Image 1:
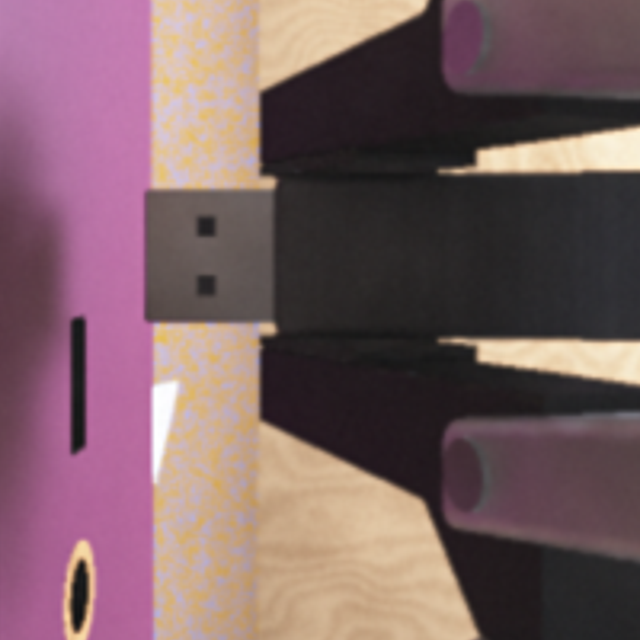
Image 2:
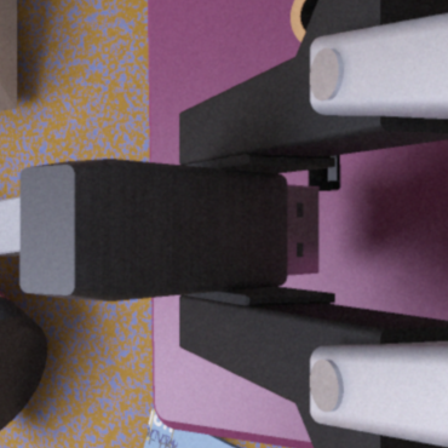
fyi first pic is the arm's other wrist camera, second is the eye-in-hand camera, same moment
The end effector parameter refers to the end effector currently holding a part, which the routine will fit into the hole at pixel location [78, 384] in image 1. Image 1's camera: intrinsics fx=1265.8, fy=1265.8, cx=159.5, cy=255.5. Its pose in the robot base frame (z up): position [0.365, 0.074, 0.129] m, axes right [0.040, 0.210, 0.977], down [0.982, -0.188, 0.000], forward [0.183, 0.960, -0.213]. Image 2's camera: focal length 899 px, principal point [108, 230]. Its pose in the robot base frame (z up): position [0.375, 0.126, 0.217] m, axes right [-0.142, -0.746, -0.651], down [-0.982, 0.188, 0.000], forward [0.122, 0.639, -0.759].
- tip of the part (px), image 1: [149, 256]
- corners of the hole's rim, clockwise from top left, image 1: [70, 318], [85, 314], [86, 447], [70, 457]
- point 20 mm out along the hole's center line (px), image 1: [292, 389]
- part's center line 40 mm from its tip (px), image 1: [609, 256]
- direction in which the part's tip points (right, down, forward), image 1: [-0.98, 0.00, 0.21]
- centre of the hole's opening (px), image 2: [323, 147]
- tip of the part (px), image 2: [305, 230]
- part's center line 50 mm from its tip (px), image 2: [56, 230]
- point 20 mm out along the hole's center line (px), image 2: [251, 137]
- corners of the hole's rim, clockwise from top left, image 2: [306, 106], [339, 102], [340, 190], [308, 192]
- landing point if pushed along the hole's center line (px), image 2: [328, 230]
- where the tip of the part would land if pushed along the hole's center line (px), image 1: [75, 256]

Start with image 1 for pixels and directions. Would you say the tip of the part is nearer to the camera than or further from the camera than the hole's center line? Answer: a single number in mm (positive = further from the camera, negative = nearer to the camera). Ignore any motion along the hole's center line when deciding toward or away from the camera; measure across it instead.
-1

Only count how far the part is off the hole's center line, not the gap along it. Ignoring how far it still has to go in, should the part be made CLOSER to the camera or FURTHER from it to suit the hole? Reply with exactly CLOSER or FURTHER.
FURTHER

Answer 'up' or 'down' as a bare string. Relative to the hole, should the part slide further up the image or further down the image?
down

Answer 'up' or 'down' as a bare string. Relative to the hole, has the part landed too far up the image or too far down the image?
up

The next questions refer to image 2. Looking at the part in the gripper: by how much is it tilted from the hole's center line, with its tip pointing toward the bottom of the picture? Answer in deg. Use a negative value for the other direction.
0.0
